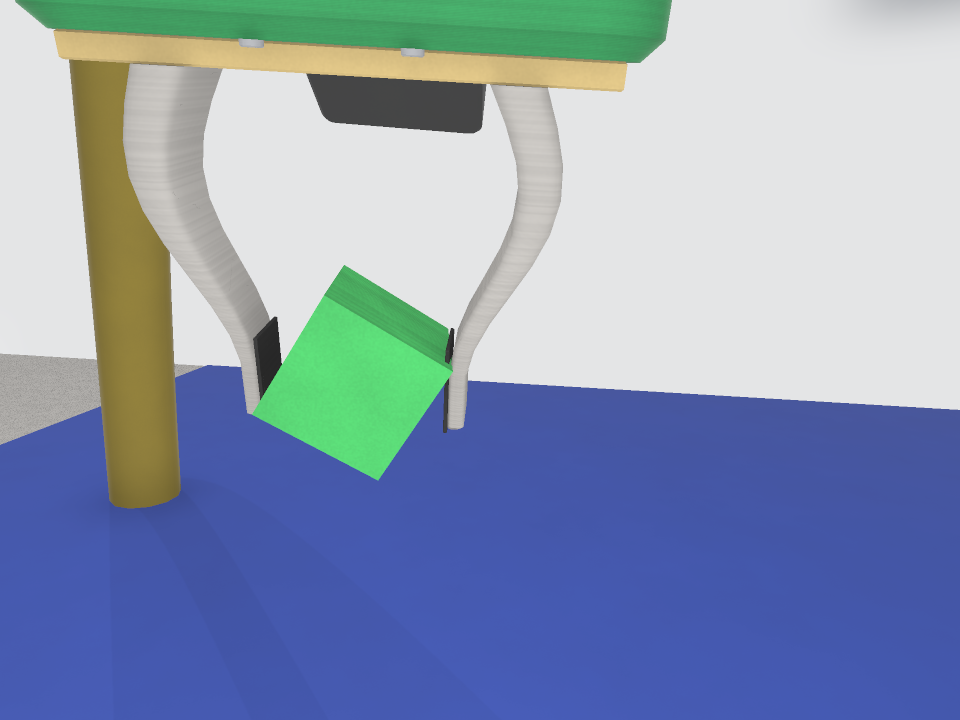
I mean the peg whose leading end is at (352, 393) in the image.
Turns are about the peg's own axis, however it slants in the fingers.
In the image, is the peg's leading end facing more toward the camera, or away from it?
toward
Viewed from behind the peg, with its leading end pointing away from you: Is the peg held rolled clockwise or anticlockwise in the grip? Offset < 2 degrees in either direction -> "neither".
anticlockwise
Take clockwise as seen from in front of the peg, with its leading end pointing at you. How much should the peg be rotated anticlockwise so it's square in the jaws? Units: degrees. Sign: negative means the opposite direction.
30.6
